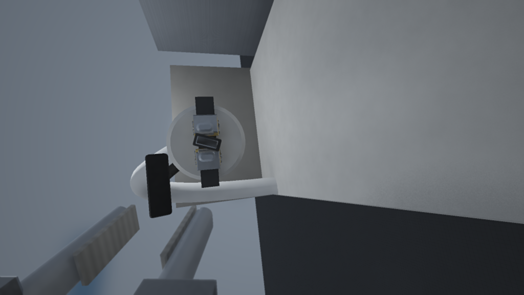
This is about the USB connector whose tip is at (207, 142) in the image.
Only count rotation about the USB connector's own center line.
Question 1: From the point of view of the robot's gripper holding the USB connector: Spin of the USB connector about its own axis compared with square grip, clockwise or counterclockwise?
counterclockwise

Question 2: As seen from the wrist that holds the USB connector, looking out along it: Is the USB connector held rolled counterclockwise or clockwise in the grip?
counterclockwise

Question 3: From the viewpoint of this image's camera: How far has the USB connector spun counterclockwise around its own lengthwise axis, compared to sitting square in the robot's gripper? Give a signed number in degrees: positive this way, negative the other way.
-19

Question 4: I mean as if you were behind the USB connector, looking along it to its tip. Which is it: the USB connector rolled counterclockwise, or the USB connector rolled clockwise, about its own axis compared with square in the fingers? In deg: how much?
19 degrees counterclockwise
